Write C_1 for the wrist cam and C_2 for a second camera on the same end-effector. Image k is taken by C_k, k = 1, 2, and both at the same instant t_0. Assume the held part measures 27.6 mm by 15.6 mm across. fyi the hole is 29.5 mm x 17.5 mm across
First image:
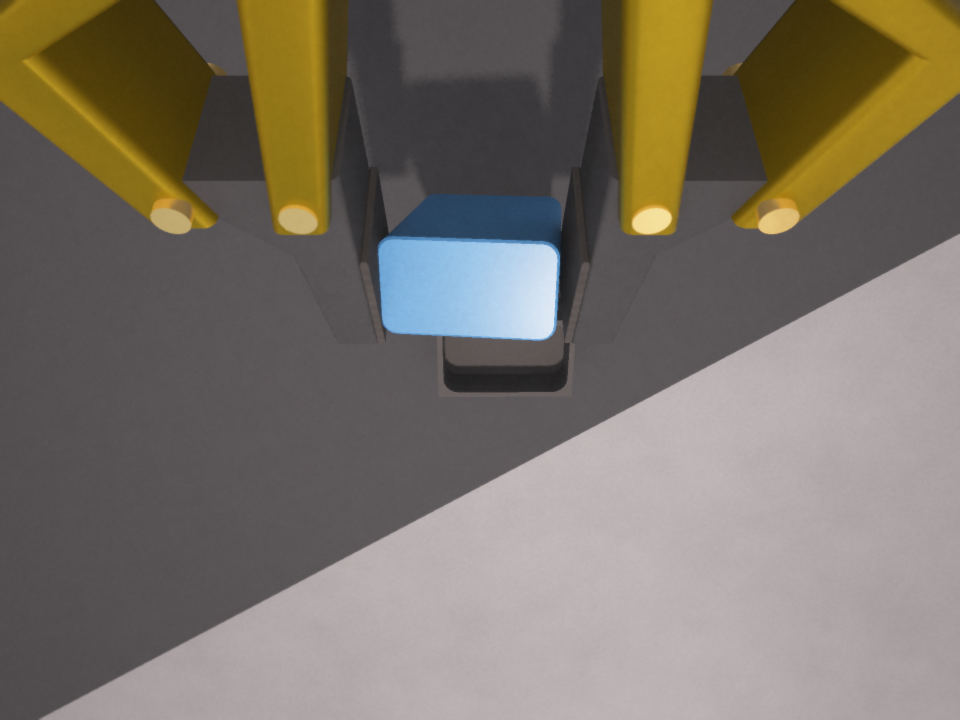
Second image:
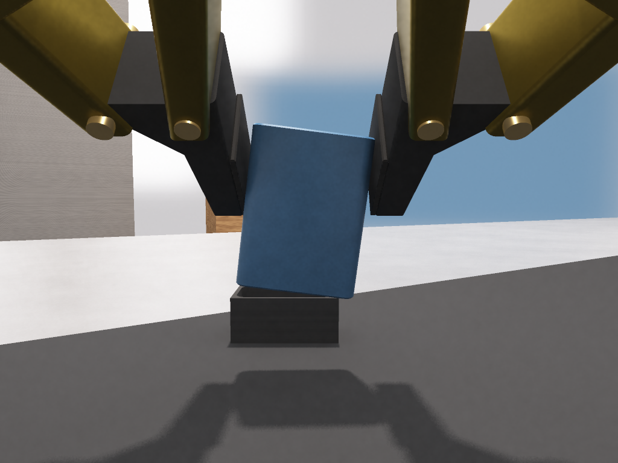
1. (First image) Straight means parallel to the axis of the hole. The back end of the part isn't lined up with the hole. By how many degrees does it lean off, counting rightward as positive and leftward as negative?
-7°

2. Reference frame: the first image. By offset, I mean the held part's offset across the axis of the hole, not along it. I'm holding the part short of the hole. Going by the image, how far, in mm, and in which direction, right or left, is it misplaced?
1 mm, left

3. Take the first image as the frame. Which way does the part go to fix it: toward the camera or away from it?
Away from the camera, 33 mm.

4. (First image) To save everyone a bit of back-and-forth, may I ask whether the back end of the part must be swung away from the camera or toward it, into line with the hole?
Away

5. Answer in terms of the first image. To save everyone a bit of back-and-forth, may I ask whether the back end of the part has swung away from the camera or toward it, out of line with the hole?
Toward
